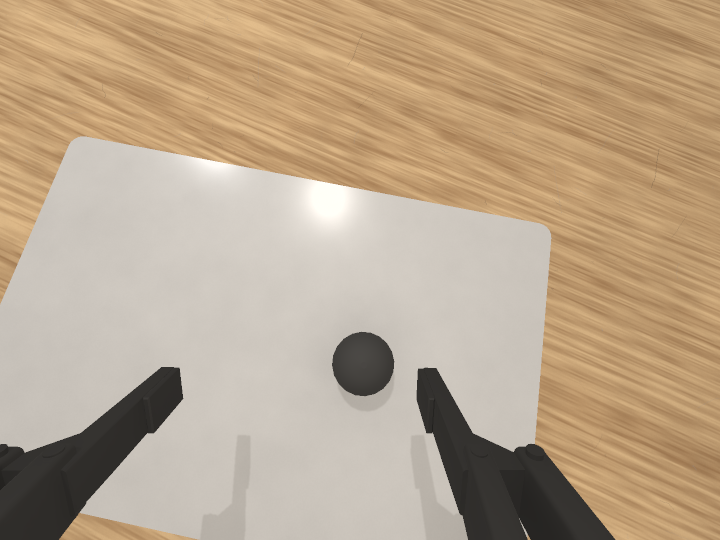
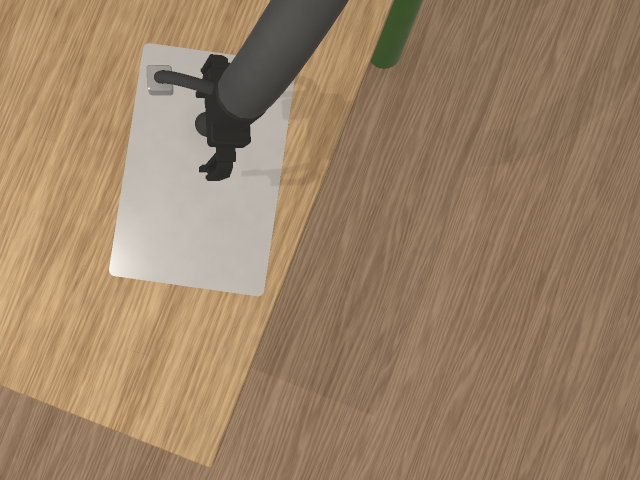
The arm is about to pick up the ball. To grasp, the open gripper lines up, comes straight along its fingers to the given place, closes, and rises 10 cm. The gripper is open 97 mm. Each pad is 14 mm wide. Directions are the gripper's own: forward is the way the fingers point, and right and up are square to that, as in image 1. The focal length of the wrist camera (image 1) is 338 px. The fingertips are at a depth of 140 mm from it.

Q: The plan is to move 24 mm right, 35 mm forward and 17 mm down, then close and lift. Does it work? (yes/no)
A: no
